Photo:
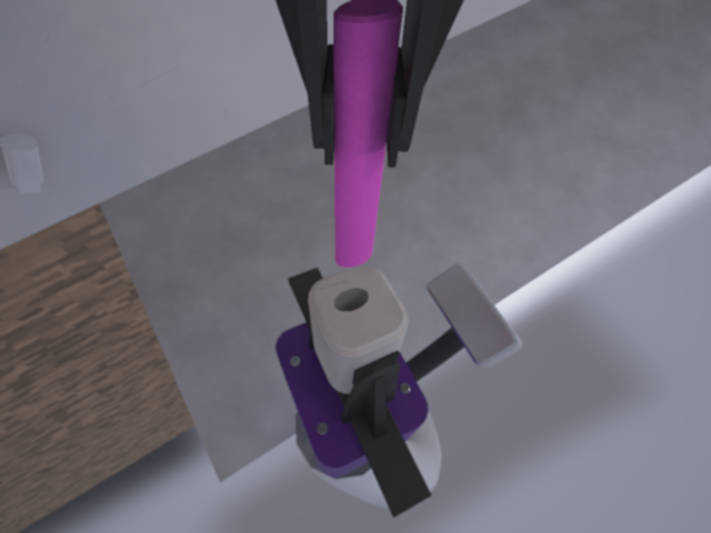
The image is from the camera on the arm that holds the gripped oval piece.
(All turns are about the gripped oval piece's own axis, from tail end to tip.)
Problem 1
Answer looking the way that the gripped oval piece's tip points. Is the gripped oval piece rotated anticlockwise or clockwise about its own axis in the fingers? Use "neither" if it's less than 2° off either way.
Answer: Anticlockwise
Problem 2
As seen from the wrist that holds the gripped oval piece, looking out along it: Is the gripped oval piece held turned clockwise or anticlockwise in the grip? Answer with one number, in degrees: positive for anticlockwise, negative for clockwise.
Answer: 27
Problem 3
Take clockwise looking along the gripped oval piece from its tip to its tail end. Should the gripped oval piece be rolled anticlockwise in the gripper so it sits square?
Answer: Yes
